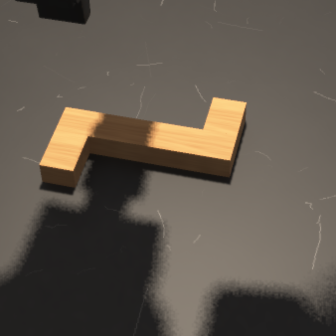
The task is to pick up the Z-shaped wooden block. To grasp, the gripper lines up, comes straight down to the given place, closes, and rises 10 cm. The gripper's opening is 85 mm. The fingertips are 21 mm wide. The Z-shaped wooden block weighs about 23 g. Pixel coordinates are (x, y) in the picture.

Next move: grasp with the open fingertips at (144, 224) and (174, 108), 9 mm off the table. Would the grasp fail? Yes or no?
No
